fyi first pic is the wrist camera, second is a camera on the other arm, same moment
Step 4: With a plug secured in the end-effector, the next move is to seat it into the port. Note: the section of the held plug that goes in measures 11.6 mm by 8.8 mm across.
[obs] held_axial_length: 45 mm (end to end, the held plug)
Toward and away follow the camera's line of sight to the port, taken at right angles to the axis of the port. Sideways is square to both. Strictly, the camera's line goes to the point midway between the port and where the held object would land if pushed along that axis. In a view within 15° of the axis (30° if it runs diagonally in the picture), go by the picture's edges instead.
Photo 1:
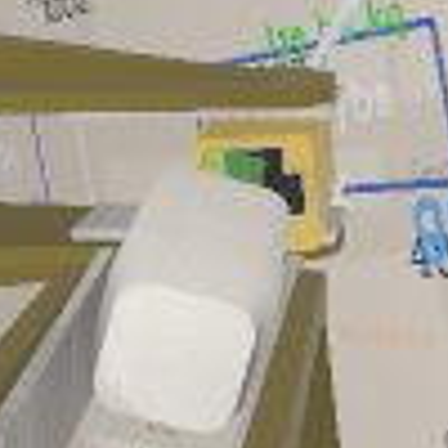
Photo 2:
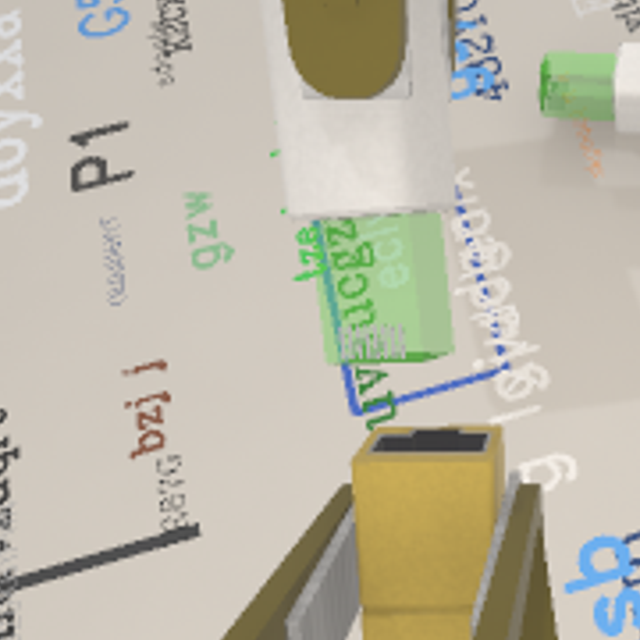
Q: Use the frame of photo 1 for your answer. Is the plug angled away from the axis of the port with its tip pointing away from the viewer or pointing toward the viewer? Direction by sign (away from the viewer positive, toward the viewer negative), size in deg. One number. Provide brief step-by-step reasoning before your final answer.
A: If it were straight, the plug would be seen about 23° from end-on
It's seen about 17° from end-on
Its tail end leans 23 - 17 = 6° toward the viewer, so its tip points away from the viewer
Answer: 6
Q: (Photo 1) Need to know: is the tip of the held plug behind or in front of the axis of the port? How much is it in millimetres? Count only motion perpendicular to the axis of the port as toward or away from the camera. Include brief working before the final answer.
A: Photo 1: tip at x=224, y=199, port at x=257, y=195
Photo 2: tip at x=391, y=359, port at x=431, y=443
Let g be the gap along the axis, d the offset away from photo 1's camera, and s the offset to the right in photo 1
s ≈ -3.4 mm
In photo 1 it looks 1.7 mm out along the axis: 0.38 g + 0.93 d + 0.02 s = 1.7
In photo 2 it looks 9.1 mm out along the axis: 0.96 g - 0.16 d + 0.23 s = 9.1
Solving: g = 9.9 mm, d = -2.2 mm
Answer: in front, 2.2 mm
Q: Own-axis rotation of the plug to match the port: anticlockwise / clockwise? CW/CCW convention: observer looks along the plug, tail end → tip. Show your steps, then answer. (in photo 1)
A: Across its tip, its midline runs from x=186, y=188 to x=261, y=209
Matched to the port, that would run from x=185, y=202 to x=263, y=196
So it's rolled about 21° clockwise
Answer: anticlockwise
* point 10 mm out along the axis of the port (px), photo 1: x=245, y=226
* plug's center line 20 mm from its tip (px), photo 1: x=206, y=257
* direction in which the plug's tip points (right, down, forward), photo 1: [-0.07, -0.24, 0.97]
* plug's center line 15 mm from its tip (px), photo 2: x=375, y=215
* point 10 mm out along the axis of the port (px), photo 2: x=426, y=353
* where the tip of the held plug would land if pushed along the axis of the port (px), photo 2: x=396, y=449
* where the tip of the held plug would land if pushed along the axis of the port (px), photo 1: x=237, y=169
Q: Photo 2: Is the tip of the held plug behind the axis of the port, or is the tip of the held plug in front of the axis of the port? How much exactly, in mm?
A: in front, 1.5 mm
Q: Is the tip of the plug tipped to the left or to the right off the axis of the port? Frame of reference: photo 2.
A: right
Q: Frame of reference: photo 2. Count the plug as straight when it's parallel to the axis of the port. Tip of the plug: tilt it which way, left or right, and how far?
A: 3° to the left
